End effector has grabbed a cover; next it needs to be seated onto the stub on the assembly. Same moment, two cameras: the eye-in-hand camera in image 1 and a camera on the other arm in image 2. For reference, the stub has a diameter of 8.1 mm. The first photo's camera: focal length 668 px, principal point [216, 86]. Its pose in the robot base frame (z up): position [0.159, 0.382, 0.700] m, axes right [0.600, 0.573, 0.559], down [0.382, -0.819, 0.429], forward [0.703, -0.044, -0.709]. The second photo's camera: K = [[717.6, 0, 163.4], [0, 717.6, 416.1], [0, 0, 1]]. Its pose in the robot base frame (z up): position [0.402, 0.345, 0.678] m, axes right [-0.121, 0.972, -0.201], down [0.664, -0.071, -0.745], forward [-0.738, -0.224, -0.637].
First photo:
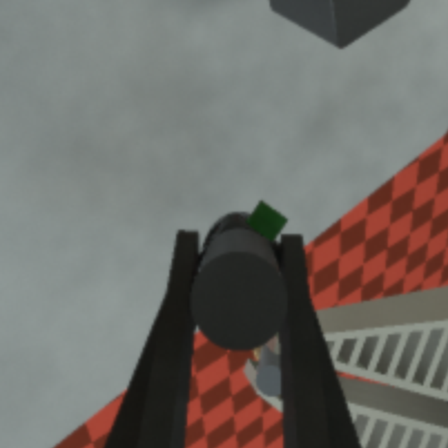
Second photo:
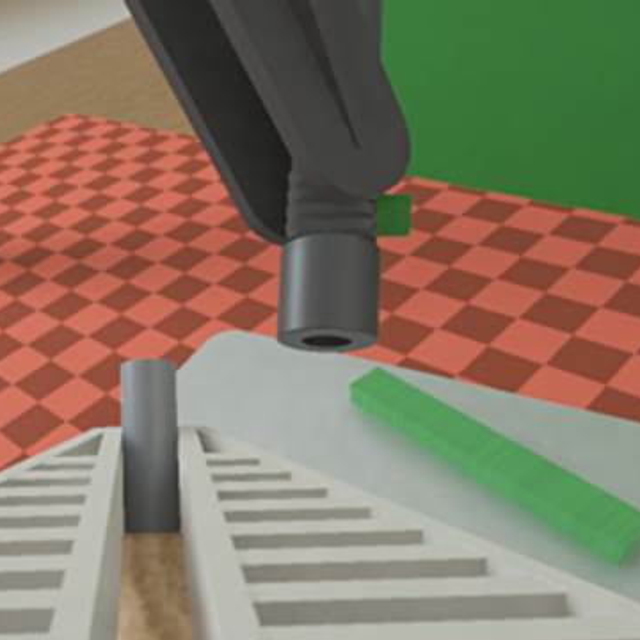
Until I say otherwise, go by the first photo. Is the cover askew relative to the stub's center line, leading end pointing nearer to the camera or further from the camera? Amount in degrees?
5 deg further
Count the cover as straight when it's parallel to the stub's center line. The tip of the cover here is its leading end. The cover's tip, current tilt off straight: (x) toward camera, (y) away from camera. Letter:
y
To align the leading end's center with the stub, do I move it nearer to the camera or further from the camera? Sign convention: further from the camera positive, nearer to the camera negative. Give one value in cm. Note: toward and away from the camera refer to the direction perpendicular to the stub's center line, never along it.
3.4
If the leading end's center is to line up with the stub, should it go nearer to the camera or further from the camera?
further
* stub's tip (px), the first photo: [271, 381]
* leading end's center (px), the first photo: [240, 247]
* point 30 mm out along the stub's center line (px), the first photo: [264, 436]
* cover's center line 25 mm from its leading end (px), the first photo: [239, 261]
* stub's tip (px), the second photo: [148, 366]
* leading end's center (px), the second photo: [326, 341]
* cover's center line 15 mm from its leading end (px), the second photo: [329, 260]
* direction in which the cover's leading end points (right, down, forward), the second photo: [-0.07, 0.99, -0.13]
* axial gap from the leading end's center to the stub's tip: 0.9 cm
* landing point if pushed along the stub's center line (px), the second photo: [330, 391]
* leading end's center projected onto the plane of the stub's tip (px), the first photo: [243, 240]
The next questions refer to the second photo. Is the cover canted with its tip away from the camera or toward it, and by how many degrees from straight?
Tip away from the camera, 3°
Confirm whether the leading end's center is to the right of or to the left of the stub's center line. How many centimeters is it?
2.8 cm right
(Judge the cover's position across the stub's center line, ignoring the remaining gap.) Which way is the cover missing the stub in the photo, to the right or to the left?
It's missing it to the right.
